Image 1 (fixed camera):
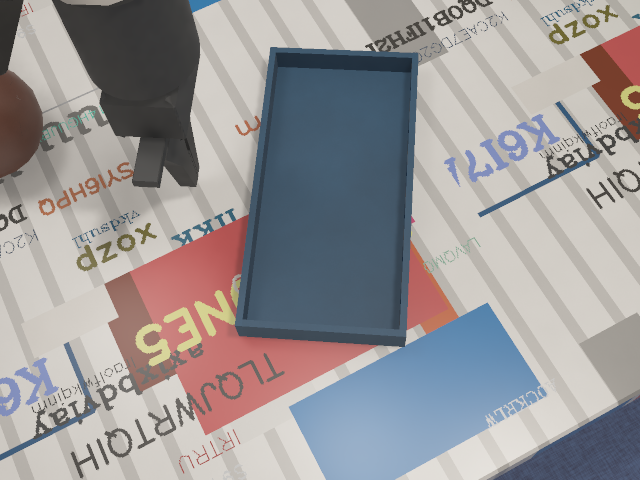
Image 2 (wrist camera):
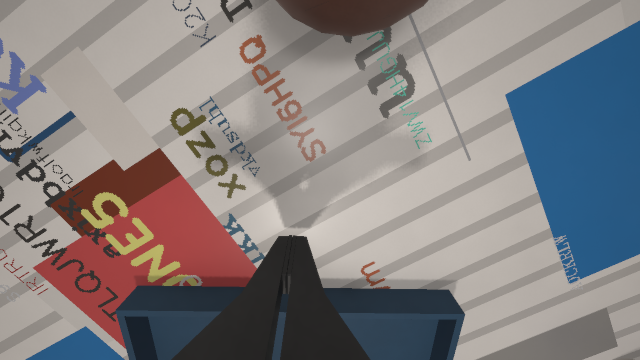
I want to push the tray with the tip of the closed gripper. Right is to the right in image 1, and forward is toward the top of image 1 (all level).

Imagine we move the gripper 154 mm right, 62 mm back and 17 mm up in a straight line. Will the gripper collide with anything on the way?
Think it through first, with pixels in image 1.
Path of the gripper's tip: (190, 177) to (448, 253)
Height above the table: 14 mm to 31 mm
After 37 mm, a finger hits the tray at (250, 203).
Answer: Yes
